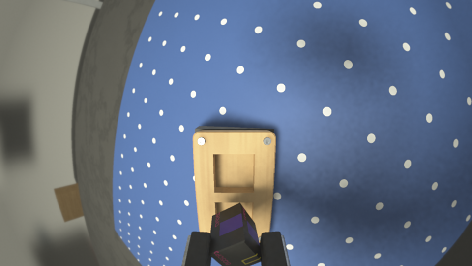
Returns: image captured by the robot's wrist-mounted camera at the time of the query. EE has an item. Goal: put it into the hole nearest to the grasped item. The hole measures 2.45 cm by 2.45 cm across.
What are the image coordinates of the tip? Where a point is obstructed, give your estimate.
(233, 219)

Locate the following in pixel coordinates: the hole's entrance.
(234, 218)

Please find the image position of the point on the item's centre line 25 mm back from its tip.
(236, 251)

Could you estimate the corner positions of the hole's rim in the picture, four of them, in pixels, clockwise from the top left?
(214, 202), (253, 202), (252, 232), (216, 232)

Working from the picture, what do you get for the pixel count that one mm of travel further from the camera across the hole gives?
1.2

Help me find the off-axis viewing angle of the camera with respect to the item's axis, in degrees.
40°

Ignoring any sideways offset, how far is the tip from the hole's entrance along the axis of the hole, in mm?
12.0 mm

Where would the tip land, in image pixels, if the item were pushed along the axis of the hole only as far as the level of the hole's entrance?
(234, 209)

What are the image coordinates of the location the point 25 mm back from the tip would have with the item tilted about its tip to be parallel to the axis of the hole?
(233, 247)

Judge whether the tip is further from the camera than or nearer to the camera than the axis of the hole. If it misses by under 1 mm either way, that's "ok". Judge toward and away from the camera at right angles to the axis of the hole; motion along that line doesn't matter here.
nearer

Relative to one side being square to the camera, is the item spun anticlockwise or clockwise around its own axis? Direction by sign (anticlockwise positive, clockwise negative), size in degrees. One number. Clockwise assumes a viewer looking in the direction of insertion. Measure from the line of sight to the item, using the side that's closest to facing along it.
28

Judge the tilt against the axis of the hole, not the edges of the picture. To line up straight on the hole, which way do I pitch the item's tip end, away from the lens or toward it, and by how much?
Away from the lens, 6°

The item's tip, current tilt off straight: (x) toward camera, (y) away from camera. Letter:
x

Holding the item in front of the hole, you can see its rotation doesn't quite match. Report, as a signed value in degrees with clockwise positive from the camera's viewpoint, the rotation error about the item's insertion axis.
-30 degrees

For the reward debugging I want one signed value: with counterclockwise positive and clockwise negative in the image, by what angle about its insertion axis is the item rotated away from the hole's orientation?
30°

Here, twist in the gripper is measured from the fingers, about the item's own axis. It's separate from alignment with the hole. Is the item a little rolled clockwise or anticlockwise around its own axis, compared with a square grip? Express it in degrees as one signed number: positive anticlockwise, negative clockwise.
30

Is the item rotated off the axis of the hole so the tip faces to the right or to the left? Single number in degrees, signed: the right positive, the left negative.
-3

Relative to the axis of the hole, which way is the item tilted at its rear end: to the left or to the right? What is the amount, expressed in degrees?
right, 3°

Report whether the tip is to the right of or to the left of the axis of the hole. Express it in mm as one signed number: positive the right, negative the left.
-0.2
